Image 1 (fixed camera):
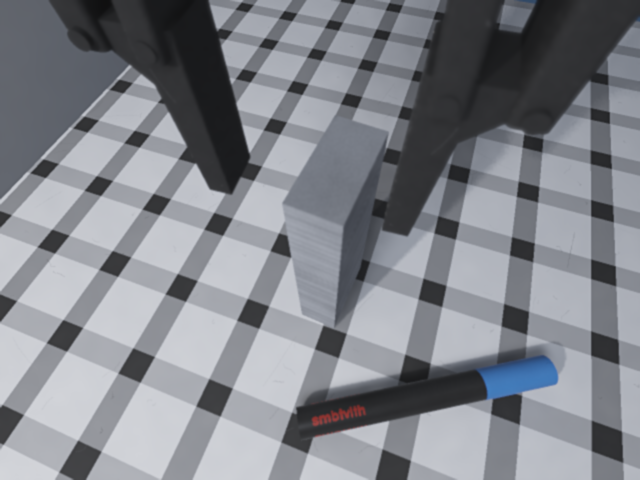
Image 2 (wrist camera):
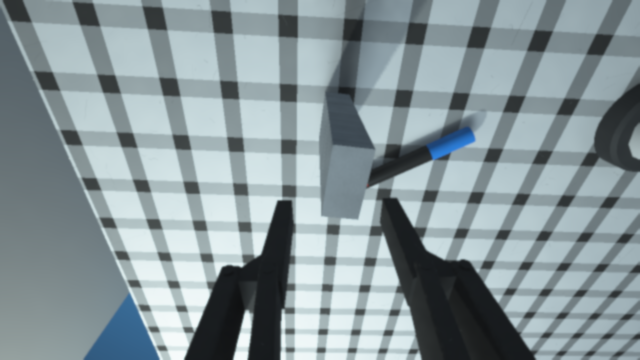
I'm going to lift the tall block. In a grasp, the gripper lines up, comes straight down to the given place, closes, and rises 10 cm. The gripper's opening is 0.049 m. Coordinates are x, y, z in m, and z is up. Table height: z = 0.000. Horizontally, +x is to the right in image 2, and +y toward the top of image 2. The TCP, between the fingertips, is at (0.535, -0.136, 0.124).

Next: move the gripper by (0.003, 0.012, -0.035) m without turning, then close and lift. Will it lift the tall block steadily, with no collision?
Yes.
